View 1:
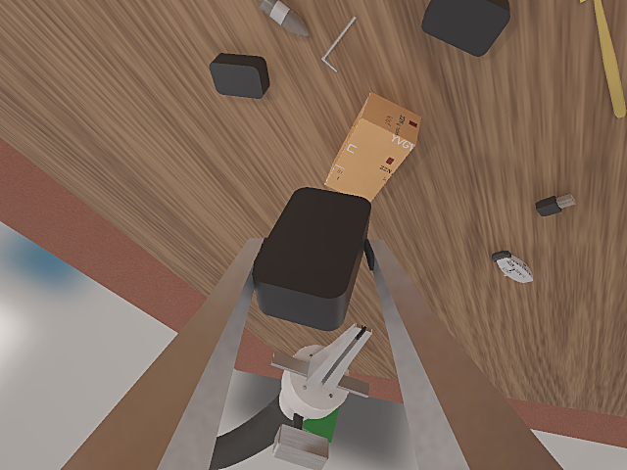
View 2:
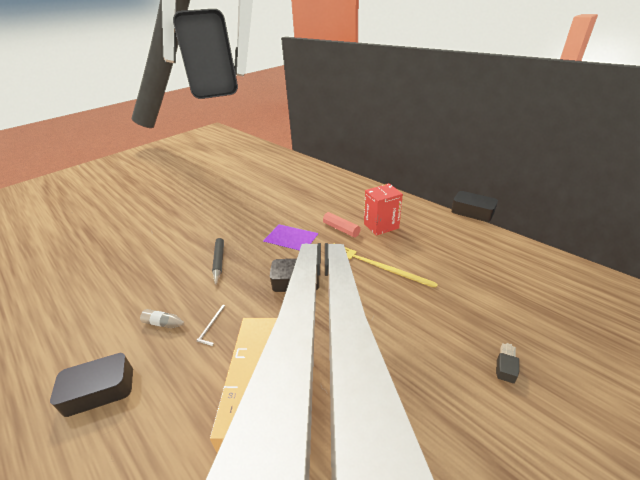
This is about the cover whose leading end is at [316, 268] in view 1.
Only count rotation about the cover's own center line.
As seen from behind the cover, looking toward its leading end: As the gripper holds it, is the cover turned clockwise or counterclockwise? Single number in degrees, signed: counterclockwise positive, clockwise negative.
-16.7
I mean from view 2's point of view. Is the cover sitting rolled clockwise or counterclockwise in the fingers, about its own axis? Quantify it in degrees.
counterclockwise, 16.7°
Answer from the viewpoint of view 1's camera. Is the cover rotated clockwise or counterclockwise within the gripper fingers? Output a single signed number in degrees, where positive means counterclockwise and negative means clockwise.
-16.7
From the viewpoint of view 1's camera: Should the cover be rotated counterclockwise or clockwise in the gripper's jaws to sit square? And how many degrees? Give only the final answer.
counterclockwise, 16.7°
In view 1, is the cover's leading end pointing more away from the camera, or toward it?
away
